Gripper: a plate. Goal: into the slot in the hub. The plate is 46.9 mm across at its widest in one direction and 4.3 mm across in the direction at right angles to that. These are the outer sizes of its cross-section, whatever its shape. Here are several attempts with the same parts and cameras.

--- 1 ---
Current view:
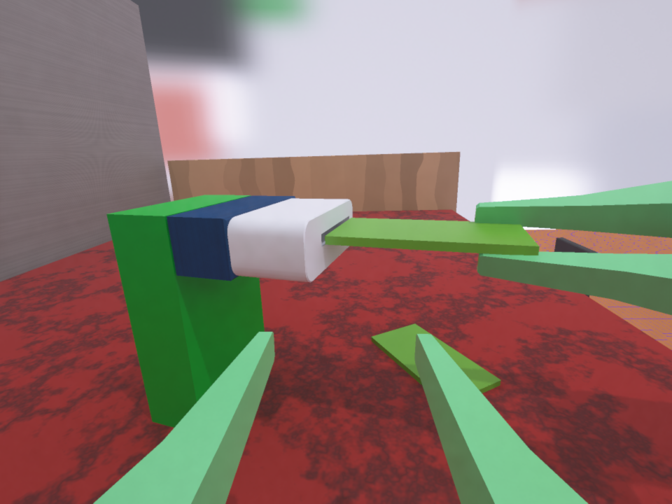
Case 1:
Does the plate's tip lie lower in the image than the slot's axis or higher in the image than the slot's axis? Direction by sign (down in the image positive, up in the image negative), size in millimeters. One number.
0.0
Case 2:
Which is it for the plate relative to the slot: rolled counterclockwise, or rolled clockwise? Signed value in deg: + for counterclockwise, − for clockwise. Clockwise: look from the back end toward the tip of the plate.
0
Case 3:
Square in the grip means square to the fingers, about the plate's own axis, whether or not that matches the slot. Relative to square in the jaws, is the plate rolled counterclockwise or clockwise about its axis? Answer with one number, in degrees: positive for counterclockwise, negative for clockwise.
-19
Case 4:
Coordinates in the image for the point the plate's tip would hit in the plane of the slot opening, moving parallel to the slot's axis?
[337, 229]

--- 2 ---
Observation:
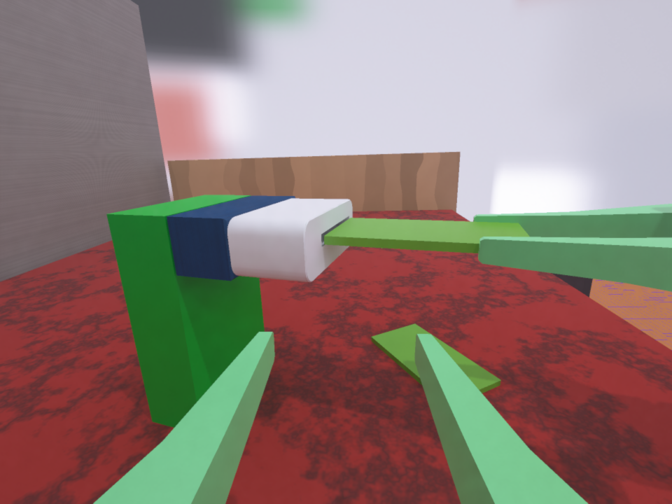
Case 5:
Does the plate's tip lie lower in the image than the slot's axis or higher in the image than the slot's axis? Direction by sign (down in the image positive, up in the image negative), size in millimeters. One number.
0.0
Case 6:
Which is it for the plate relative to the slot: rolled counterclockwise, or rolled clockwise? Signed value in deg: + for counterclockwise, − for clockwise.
0
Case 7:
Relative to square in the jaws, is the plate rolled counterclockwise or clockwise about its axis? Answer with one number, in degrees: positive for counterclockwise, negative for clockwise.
0
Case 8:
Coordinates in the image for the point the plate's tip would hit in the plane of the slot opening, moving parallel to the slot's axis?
[337, 229]

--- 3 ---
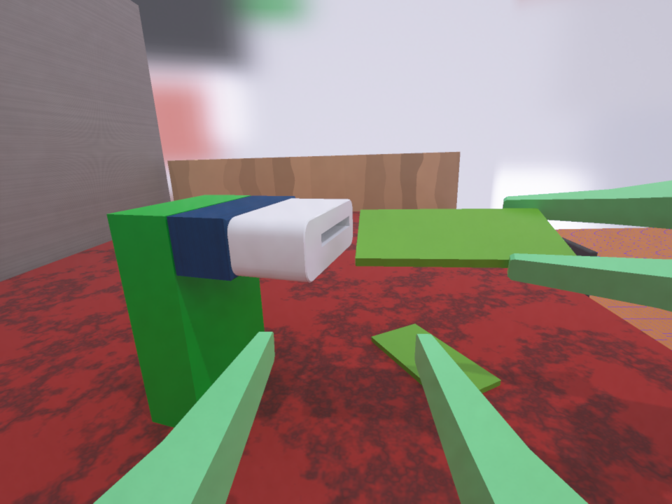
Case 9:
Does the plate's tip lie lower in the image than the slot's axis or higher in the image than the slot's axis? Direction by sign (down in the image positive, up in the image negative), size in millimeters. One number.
+2.3
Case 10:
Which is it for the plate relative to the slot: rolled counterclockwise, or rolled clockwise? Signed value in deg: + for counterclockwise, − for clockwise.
+17
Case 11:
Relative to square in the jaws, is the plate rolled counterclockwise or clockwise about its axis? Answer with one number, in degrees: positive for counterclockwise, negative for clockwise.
0
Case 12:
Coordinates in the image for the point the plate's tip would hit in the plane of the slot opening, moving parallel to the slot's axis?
[329, 233]

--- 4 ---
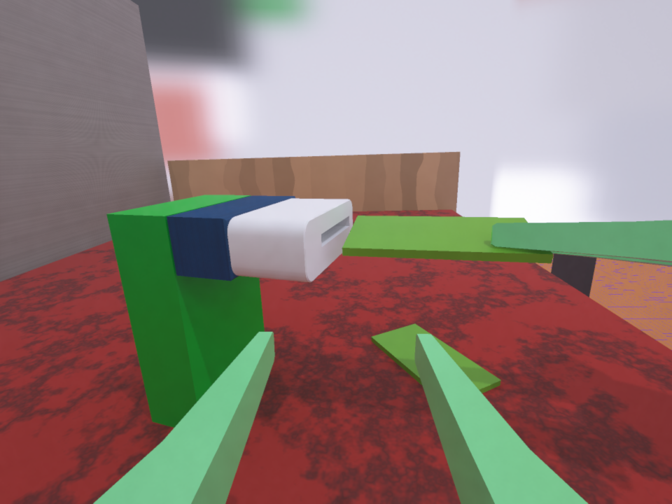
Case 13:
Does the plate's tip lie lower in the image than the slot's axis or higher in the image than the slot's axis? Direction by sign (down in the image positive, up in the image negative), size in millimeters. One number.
+1.8
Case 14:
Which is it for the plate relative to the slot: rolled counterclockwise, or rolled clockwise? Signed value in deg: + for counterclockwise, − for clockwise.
+9
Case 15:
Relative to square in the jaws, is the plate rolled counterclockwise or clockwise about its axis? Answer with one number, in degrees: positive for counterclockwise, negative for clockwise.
+25
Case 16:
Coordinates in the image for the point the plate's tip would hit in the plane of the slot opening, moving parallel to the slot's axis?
[337, 233]

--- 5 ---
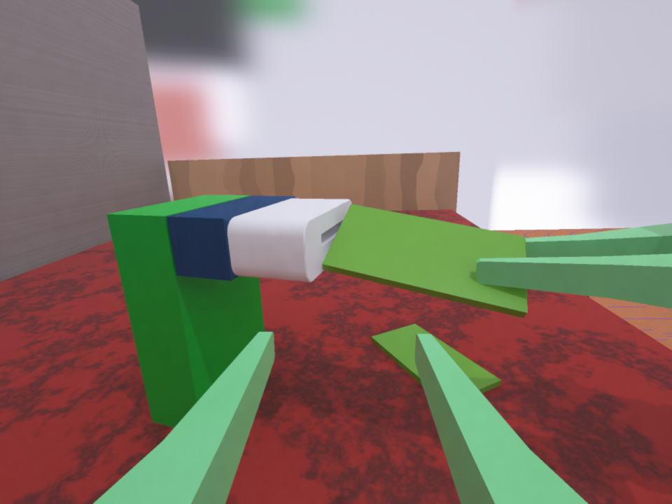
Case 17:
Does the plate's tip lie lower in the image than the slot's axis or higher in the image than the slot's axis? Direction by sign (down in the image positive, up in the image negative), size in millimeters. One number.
+2.5
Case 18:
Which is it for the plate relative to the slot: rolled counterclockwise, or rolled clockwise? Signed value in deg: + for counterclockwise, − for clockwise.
+30
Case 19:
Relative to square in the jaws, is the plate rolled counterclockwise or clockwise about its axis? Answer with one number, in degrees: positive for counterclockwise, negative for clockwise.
+30
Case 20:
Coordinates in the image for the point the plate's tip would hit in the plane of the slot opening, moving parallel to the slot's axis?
[333, 234]

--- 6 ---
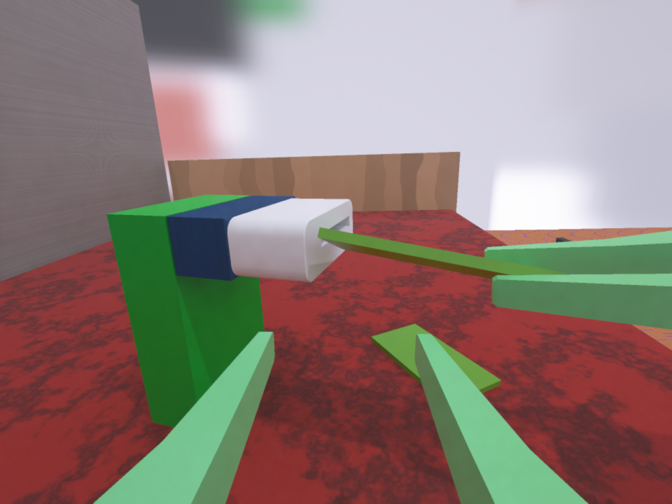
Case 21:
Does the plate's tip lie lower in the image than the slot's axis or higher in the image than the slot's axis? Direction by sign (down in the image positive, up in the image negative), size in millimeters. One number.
+5.2
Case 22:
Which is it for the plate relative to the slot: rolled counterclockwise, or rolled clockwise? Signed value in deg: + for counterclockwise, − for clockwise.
-22
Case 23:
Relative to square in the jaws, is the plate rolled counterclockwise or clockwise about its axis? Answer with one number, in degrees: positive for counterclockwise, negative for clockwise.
-22
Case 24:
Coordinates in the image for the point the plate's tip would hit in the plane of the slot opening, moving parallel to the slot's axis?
[322, 239]

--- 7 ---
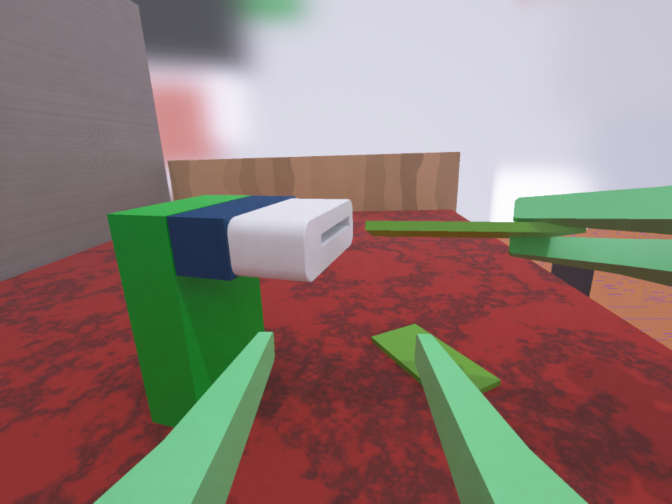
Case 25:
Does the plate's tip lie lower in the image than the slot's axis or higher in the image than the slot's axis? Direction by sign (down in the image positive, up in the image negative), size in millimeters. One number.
-0.8
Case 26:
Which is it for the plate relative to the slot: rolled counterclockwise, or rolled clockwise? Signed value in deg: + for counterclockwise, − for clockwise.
-17
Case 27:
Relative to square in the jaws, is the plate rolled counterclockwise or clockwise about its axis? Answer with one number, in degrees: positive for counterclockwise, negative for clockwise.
+23
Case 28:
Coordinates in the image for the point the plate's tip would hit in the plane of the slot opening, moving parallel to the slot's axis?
[336, 228]

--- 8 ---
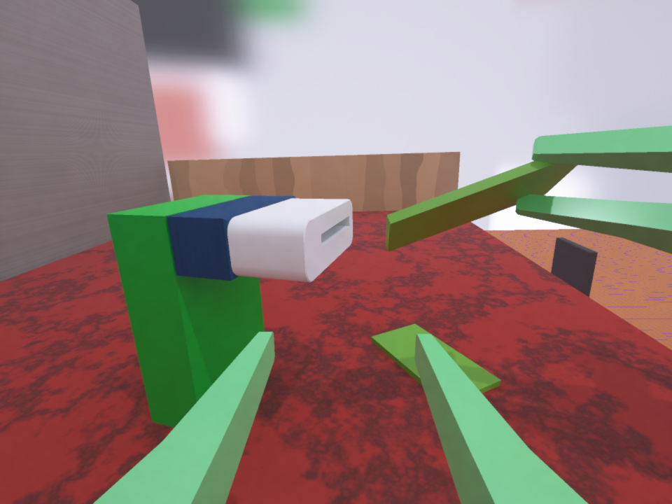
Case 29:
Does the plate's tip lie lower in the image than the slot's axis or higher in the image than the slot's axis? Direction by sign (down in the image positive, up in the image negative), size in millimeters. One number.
+2.1
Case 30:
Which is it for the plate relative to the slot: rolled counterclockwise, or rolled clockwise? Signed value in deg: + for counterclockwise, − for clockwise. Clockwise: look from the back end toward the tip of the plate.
-30
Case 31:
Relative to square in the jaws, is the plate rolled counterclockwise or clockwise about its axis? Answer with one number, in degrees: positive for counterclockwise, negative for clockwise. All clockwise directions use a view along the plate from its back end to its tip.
+17
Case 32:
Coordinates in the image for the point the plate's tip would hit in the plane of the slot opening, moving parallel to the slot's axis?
[331, 233]
